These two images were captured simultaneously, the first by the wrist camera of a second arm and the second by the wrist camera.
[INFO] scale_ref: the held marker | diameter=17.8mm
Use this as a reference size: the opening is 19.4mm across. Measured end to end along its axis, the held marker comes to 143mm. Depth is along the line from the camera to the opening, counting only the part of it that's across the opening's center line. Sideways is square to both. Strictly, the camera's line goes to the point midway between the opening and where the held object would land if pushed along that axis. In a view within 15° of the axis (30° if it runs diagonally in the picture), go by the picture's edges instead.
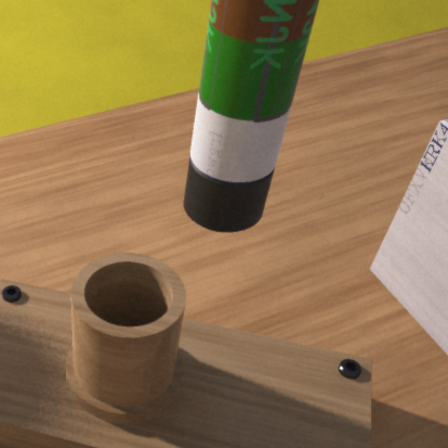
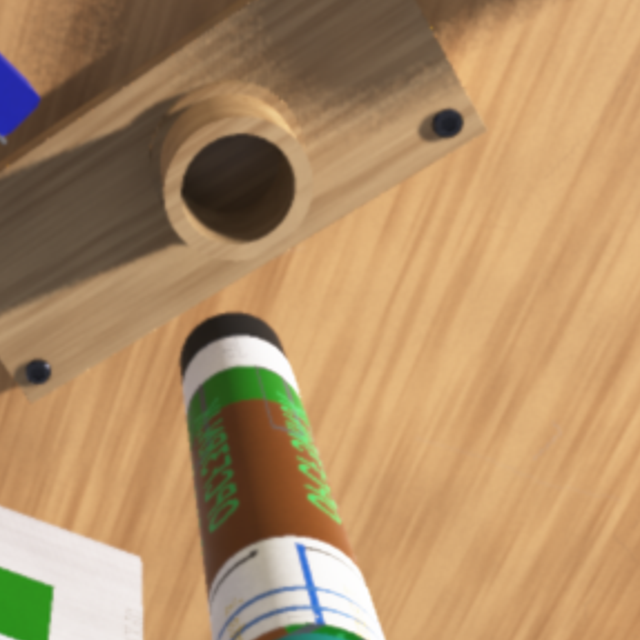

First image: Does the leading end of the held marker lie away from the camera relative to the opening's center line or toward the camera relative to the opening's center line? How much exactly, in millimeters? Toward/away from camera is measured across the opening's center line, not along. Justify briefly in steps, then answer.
The first image: leading end at x=222, y=209, opening at x=128, y=292
The second image: leading end at x=231, y=358, opening at x=237, y=190
Let g be the gap along the axis, d the offset away from the first image's camera, and s the offset to the right in the first image
s ≈ 18.0 mm
In the first image it looks 20.1 mm out along the axis: 0.68 g + 0.73 d - 0.07 s = 20.1
In the second image it looks 26.9 mm out along the axis: 0.23 g + 0.93 d + 0.28 s = 26.9
Solving: g = 8.4 mm, d = 21.4 mm
So: 21.4 mm away
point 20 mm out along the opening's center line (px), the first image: x=133, y=222
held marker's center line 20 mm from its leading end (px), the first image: x=237, y=132
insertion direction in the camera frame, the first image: [0.01, 0.65, 0.76]
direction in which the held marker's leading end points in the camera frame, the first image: [0.01, 0.65, 0.76]
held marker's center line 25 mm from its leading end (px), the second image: x=242, y=411
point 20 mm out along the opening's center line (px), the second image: x=247, y=217
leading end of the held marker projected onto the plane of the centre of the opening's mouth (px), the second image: x=227, y=343
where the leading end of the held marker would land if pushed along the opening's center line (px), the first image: x=216, y=237
